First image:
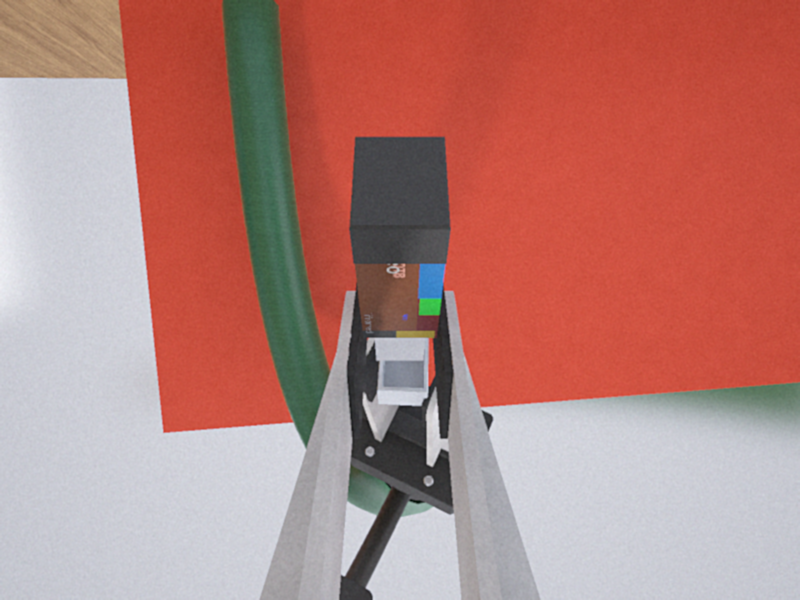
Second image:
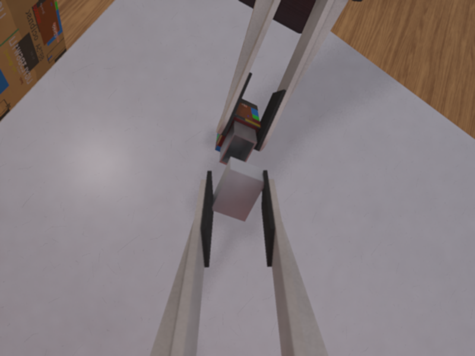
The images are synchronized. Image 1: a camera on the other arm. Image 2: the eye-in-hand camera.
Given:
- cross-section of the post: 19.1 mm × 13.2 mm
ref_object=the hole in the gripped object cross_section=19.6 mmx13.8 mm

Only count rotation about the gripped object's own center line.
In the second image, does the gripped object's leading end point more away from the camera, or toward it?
away
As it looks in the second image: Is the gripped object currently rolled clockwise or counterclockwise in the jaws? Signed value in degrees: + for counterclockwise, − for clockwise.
-24
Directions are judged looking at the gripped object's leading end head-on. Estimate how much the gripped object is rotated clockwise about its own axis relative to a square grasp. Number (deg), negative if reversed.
-24
